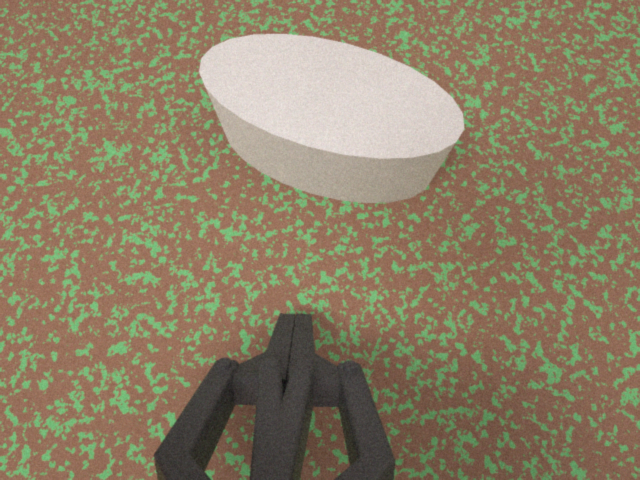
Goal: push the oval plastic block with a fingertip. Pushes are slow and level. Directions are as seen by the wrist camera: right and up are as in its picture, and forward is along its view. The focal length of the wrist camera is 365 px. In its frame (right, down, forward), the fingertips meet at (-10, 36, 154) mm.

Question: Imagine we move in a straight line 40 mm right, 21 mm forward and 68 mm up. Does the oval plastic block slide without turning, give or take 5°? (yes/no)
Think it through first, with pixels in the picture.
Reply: The push goes from (295, 324) to (381, 172).
In the picture, it goes mostly up.
The center of mass is at (327, 124). Projected to the push's height, it's at (326, 140).
The push's line passes right of the center of mass.
Pushing up, right of the center of mass, turns it counterclockwise.
Answer: no
